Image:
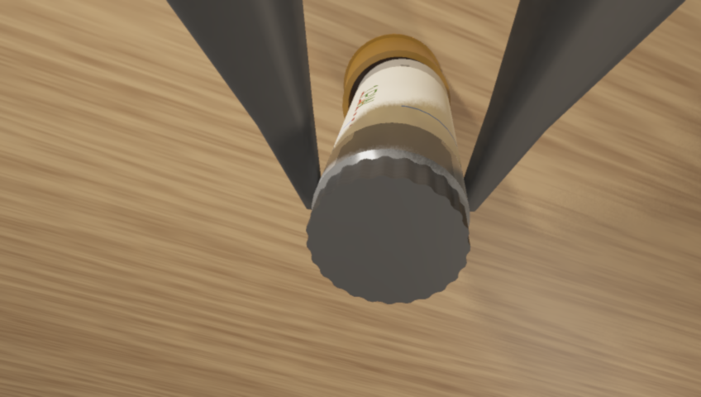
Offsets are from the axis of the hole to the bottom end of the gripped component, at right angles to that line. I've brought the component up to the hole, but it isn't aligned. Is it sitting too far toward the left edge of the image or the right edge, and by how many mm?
The right edge, 3.0 mm
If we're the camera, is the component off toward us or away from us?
toward us
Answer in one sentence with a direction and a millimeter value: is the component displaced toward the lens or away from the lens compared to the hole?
It is displaced 1.3 mm toward the lens.
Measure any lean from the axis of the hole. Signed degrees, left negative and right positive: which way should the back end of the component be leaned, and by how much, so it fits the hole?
+6.1°
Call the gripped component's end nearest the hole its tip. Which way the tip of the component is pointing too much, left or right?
It points too much to the right.
